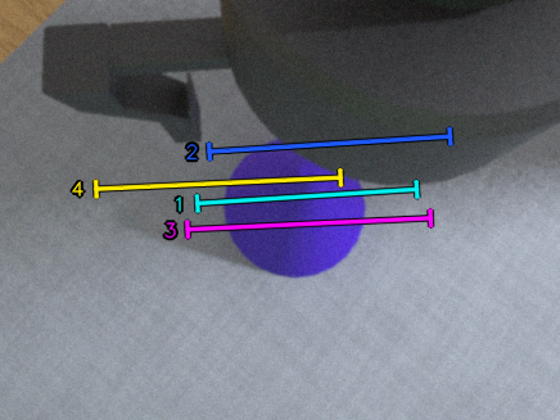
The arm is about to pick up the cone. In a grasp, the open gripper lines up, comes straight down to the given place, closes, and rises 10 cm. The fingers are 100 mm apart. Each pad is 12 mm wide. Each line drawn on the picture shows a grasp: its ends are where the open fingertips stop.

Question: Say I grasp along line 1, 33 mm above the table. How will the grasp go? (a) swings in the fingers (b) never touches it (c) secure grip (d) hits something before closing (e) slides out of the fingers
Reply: c
